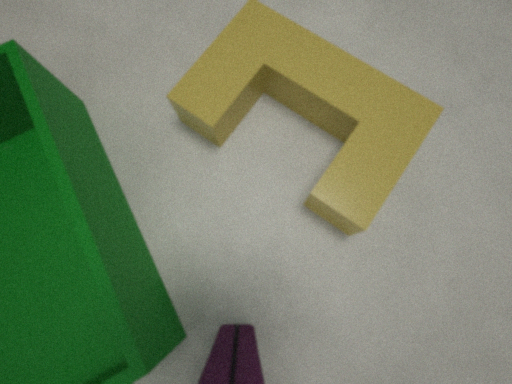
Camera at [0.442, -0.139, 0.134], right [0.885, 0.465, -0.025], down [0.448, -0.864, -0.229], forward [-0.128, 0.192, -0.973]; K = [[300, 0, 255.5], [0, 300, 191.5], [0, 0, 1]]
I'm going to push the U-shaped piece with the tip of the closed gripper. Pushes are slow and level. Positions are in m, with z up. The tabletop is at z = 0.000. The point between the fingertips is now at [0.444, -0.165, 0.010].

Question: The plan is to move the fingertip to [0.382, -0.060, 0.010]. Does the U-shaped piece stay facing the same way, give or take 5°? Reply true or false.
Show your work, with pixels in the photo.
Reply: The push goes from [237, 326] to [229, 52].
In the photo, it goes mostly up.
The center of mass is at [305, 106].
The push's line passes left of the center of mass.
Pushing up, left of the center of mass, turns it clockwise.
Answer: false
